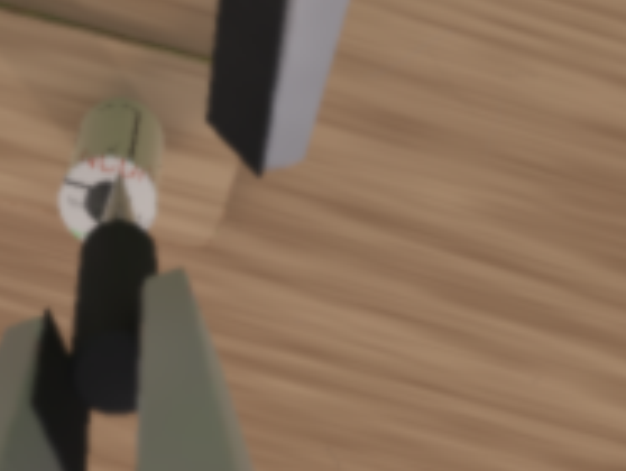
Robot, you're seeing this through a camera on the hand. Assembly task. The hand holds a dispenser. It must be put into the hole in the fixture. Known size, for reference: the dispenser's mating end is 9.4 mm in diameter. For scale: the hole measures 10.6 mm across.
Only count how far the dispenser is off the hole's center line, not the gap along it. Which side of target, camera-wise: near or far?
Near.
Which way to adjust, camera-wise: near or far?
Far.
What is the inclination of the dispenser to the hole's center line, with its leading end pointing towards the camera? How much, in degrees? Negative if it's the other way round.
-2
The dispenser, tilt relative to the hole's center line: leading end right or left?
Left
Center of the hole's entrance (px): x=107, y=203
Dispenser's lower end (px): x=119, y=178
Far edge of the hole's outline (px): x=103, y=225
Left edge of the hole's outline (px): x=84, y=198
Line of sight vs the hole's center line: 21°
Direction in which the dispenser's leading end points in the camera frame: [0.02, -0.46, 0.89]
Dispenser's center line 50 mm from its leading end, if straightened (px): x=102, y=274
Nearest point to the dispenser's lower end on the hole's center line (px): x=105, y=215
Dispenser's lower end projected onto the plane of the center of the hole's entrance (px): x=121, y=166
